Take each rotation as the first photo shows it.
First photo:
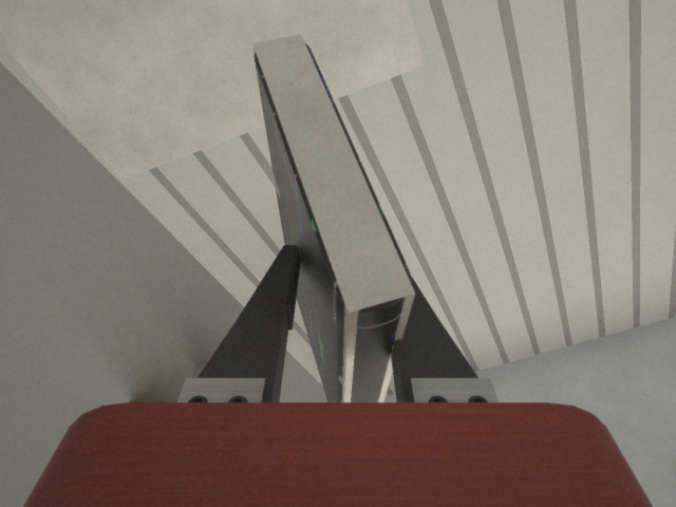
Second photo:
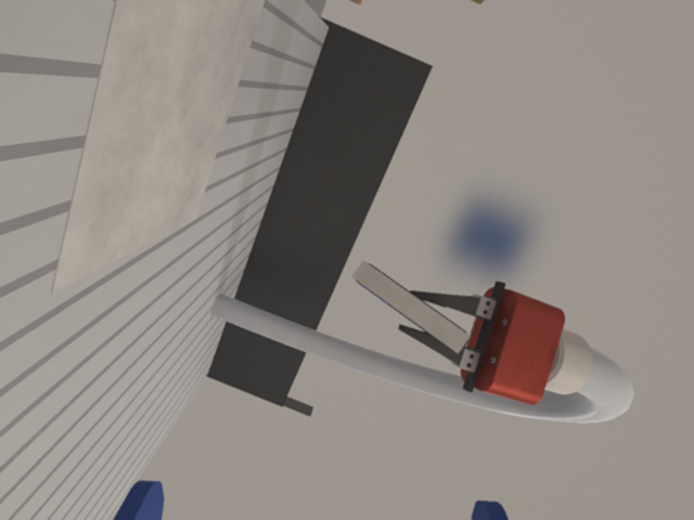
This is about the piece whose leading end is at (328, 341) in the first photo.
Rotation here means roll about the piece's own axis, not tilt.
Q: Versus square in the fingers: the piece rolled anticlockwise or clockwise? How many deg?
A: 17° anticlockwise
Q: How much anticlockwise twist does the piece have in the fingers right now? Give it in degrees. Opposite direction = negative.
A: 17
